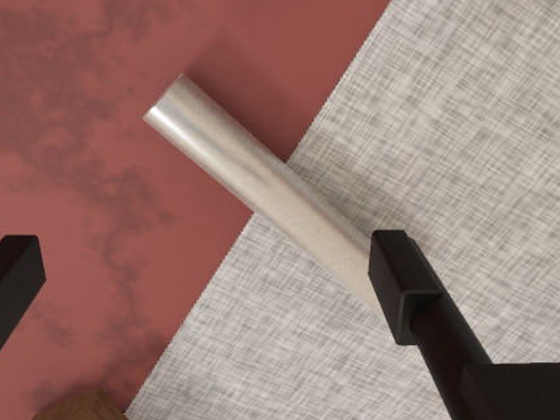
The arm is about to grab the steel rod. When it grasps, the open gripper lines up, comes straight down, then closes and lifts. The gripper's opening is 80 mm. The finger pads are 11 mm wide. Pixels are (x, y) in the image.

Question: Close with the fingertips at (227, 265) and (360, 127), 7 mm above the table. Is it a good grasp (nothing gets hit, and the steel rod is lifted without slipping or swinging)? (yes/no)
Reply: yes
